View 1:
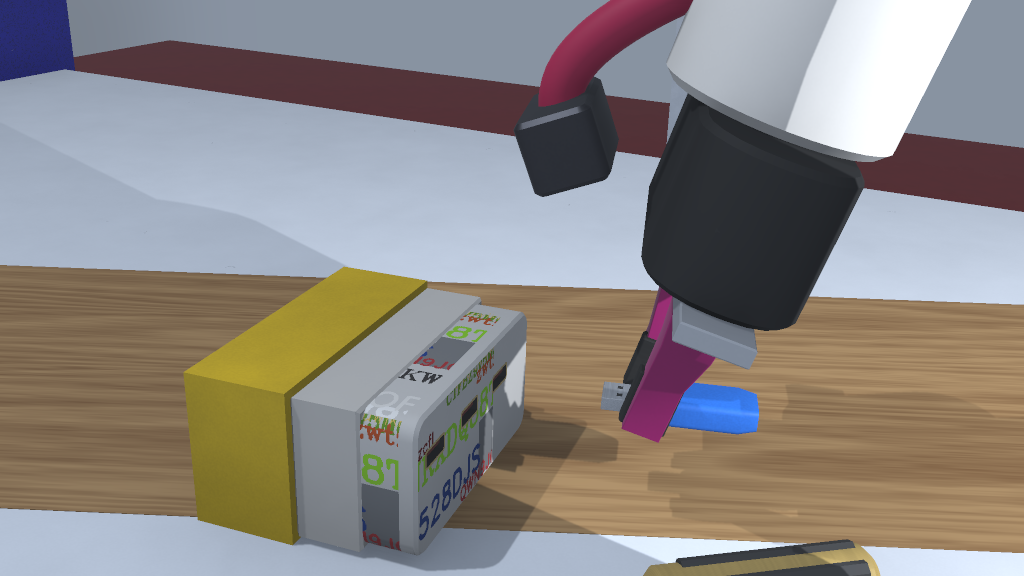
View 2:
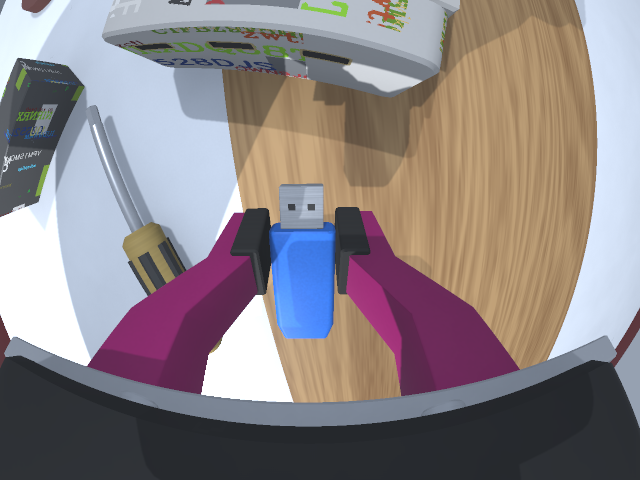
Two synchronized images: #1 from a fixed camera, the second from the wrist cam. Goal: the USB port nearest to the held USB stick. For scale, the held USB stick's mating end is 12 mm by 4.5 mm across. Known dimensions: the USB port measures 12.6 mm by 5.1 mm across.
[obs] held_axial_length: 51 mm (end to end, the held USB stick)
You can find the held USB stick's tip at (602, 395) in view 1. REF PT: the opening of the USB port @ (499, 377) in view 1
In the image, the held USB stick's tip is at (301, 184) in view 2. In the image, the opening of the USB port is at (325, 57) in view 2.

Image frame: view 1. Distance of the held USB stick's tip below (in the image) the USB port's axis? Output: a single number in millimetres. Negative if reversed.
-1

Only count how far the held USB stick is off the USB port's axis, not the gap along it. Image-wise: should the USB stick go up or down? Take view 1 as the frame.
Down

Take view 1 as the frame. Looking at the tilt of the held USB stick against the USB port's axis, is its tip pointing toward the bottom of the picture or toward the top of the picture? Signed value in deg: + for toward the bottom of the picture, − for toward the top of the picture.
5

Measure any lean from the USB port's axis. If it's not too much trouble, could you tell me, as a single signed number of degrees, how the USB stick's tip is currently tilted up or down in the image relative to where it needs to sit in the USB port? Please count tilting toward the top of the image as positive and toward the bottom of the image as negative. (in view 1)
-5°

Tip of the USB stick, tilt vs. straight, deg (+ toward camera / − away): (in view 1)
11°

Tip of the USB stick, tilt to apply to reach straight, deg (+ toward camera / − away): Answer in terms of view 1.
-11°
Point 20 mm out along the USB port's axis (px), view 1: (554, 388)
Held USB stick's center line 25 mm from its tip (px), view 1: (677, 403)
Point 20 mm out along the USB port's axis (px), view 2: (310, 125)
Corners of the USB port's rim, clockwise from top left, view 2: (302, 49), (349, 59), (347, 64), (302, 55)
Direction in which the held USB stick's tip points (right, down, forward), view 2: [0.00, -0.93, -0.36]
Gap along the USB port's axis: 36 mm
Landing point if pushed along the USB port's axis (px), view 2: (328, 57)
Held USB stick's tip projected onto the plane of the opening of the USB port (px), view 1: (500, 375)

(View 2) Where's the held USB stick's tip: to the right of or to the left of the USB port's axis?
Right

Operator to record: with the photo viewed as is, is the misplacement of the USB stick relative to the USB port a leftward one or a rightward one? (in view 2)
Rightward

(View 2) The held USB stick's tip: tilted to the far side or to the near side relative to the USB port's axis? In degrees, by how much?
Near side, 1 deg
